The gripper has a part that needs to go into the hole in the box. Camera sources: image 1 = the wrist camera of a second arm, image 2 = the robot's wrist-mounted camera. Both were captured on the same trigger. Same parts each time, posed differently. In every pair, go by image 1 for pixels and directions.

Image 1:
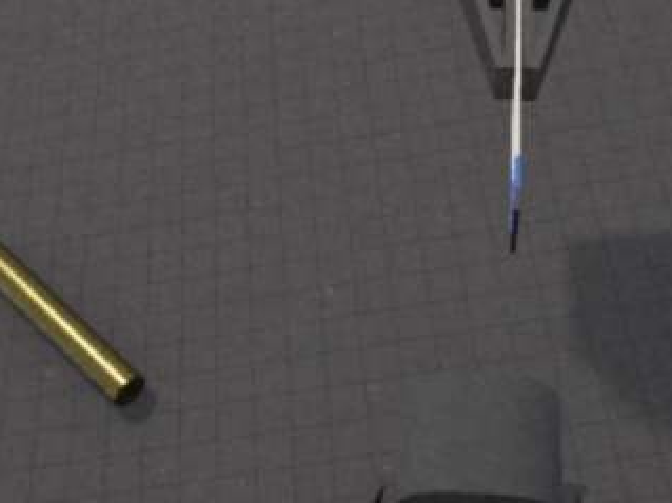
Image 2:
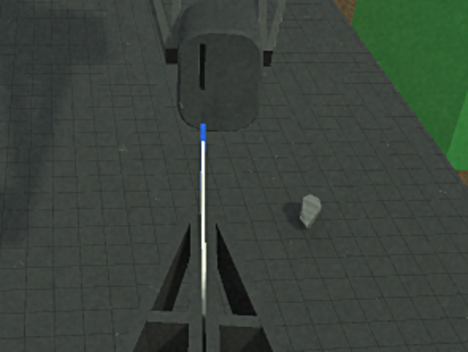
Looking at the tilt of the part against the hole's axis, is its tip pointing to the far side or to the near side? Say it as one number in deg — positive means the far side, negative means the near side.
0
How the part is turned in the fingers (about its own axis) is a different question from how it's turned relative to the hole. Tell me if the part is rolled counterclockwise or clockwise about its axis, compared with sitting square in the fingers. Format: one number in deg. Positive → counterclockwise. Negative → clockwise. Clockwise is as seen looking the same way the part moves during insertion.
0
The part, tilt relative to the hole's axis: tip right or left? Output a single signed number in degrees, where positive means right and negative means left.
0
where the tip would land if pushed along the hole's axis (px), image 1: (513, 402)
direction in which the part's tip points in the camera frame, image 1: [-0.08, 0.84, -0.54]

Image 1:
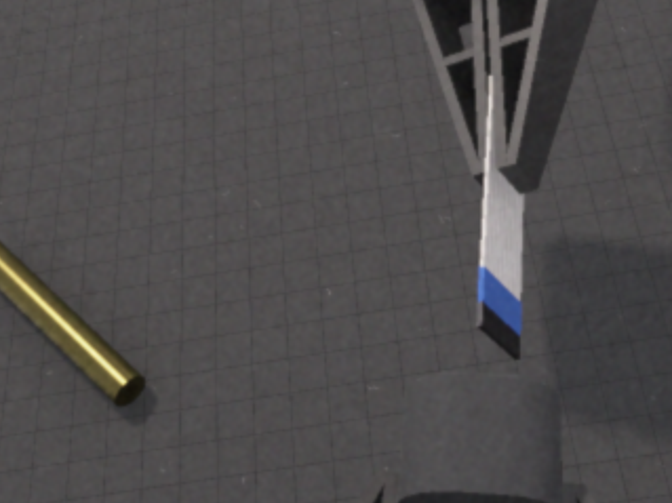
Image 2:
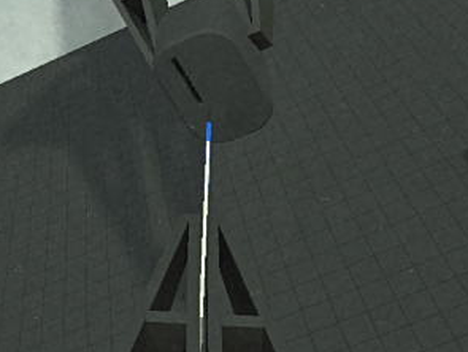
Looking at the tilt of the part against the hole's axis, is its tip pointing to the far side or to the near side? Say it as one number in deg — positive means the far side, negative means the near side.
0
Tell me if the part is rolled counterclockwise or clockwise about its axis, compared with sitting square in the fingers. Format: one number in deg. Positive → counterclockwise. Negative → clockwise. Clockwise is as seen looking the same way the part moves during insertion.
0
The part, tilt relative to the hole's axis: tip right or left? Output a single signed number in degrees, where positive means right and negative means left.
-1
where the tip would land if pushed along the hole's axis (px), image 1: (497, 420)
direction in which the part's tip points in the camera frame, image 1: [-0.10, 0.84, -0.54]
